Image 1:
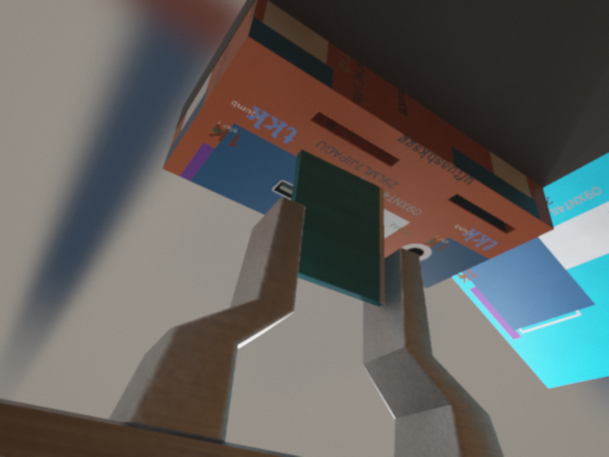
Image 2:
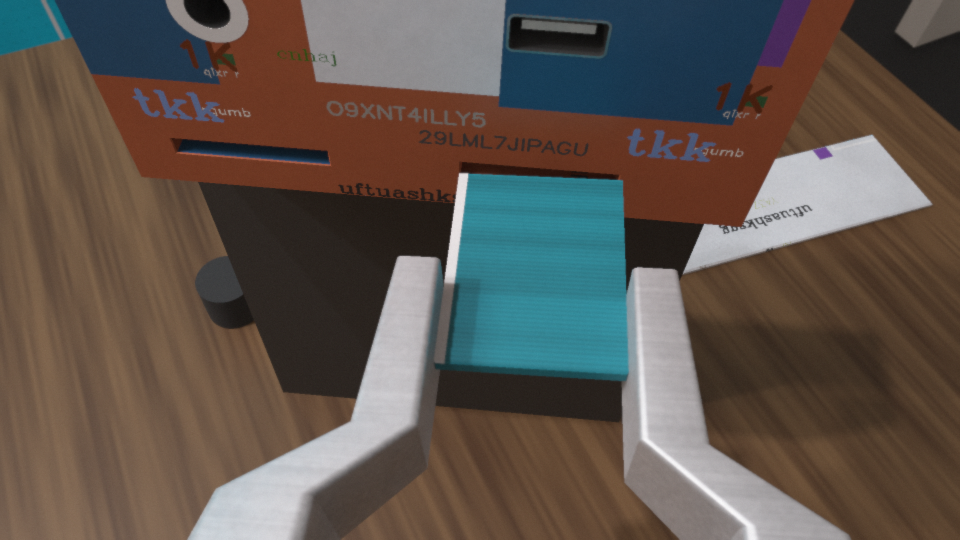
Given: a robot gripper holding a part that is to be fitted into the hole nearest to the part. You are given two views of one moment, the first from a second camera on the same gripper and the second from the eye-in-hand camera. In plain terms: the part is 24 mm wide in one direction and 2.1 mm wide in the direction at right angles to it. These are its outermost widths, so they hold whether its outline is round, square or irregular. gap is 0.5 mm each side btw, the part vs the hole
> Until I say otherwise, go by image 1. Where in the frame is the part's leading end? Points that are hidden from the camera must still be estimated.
[341, 171]

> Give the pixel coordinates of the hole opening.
[356, 140]

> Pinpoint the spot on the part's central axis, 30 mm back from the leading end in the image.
[336, 280]

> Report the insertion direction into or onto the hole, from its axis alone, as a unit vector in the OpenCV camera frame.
[0.08, -0.82, 0.57]

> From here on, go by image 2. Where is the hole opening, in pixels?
[538, 175]

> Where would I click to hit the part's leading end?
[540, 180]

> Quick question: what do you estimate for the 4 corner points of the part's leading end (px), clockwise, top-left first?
[459, 172], [622, 179], [620, 189], [460, 181]

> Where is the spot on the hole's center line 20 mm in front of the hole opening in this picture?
[533, 279]

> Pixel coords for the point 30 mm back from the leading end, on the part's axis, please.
[530, 357]

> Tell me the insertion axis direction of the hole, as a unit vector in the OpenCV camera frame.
[0.08, -0.81, 0.58]

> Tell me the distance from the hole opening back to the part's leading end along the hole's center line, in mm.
6.1 mm

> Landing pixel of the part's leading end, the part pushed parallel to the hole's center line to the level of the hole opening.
[541, 151]

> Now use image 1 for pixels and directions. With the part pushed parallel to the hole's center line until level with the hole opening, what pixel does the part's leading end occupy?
[342, 153]

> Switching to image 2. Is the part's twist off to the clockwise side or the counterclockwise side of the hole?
counterclockwise

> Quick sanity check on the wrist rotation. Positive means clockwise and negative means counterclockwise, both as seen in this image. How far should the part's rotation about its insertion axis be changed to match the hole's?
3°

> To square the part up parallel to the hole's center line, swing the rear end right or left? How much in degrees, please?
0°

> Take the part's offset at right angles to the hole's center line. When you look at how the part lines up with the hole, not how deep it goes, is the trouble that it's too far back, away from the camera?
No
